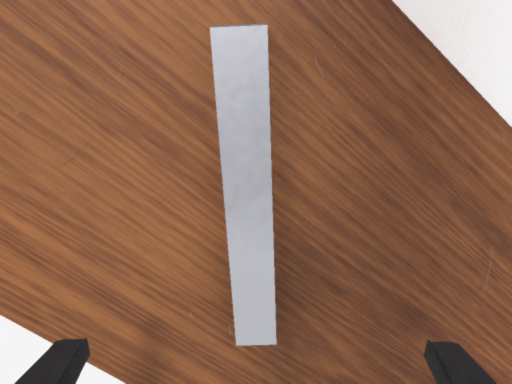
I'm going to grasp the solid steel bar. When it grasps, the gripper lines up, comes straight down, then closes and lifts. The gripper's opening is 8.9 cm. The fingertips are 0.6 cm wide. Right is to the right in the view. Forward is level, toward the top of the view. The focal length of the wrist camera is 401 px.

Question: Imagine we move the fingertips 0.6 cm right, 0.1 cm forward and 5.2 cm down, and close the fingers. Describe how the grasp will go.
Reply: It's held firmly, and lifts cleanly.

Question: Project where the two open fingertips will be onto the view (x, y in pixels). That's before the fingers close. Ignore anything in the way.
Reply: (156, 238) and (389, 240)

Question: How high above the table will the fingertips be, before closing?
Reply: 1.0 cm

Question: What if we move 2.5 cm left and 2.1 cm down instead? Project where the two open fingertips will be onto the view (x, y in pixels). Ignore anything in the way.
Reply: (35, 294) and (320, 296)

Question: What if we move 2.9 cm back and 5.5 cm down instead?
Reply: (151, 298) and (363, 300)

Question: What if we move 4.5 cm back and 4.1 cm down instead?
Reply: (147, 352) and (367, 353)

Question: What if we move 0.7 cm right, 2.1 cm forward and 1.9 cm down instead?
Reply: (126, 240) and (438, 242)
